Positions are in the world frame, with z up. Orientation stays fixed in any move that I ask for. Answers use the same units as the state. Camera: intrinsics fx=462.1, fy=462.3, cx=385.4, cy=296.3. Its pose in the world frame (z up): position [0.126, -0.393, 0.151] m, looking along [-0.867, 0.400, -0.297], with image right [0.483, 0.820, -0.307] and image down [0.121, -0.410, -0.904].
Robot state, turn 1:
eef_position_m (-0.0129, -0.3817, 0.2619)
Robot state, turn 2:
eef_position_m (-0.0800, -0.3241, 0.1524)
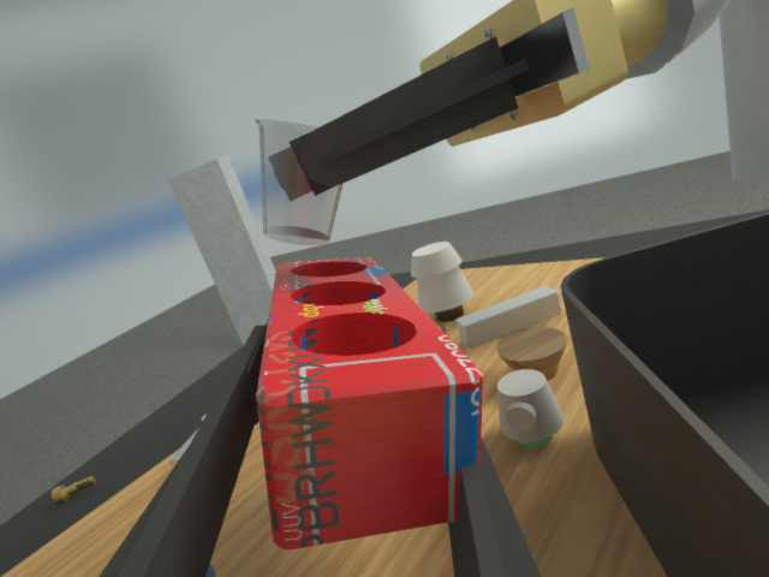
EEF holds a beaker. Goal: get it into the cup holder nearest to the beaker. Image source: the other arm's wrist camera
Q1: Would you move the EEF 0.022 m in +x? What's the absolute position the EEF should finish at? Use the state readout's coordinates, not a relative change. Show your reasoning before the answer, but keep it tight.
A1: Now at (-0.0800, -0.3241, 0.1524)
Move by (0.0220, 0.0000, 0.0000)
x: -0.0800 + 0.0220 = -0.0580
y: -0.3241 + 0.0000 = -0.3241
z: 0.1524 + 0.0000 = 0.1524
=> (-0.0580, -0.3241, 0.1524)
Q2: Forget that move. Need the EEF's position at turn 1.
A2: (-0.0129, -0.3817, 0.2619)
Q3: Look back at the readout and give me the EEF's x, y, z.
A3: (-0.0800, -0.3241, 0.1524)
